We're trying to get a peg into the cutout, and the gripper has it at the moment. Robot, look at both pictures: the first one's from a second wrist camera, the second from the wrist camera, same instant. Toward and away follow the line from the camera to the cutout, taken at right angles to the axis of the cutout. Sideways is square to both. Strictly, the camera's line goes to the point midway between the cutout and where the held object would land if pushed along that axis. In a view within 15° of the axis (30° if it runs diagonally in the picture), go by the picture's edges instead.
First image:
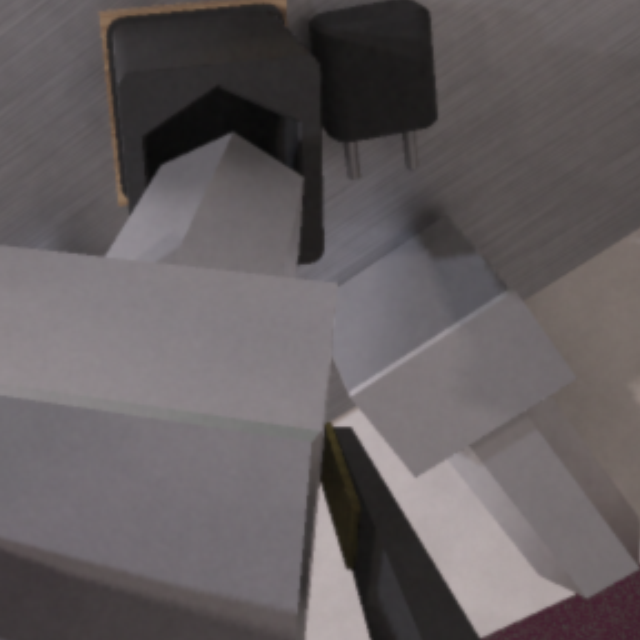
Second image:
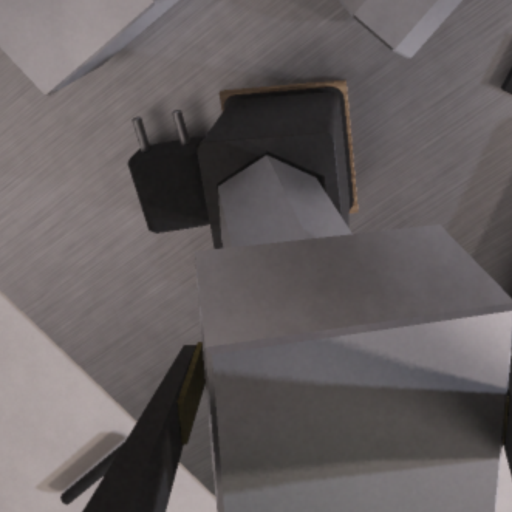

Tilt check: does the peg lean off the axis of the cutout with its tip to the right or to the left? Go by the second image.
left
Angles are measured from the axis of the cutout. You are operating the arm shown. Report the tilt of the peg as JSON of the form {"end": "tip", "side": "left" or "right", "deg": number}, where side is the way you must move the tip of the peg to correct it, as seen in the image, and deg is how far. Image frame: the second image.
{"end": "tip", "side": "right", "deg": 15}
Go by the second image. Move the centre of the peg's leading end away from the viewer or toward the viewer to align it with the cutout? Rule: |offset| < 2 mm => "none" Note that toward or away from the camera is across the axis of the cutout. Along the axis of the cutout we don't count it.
away
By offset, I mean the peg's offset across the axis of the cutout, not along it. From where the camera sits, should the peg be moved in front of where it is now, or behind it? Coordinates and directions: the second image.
behind
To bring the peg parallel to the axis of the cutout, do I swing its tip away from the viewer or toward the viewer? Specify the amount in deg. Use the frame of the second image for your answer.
6° toward
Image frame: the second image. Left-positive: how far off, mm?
2.1 mm
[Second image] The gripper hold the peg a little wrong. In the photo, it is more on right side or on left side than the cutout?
Left side
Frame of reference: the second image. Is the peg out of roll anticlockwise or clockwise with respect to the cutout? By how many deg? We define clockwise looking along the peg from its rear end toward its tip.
5° clockwise
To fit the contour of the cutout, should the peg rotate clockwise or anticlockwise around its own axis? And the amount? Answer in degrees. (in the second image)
5° anticlockwise
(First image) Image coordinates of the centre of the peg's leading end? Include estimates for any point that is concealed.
[230, 207]
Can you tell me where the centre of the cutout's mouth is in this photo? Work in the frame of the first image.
[224, 172]
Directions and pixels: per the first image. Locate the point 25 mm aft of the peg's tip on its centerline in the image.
[214, 249]
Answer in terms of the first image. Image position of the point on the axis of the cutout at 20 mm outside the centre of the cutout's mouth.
[234, 200]
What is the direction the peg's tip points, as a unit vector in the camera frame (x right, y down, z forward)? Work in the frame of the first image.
[0.25, -0.36, 0.90]
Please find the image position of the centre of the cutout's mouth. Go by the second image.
[274, 209]
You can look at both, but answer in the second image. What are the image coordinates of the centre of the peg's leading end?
[268, 207]
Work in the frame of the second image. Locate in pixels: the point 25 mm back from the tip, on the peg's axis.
[279, 235]
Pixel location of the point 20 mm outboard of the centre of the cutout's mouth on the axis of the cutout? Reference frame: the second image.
[267, 231]
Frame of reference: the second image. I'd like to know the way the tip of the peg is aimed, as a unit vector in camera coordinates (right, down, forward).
[-0.25, -0.32, 0.91]
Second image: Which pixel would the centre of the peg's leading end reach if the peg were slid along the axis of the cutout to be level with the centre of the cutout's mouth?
[272, 195]
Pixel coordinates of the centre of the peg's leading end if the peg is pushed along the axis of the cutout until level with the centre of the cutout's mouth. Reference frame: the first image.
[225, 191]
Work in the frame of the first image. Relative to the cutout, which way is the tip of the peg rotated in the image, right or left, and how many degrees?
Right, 15 degrees
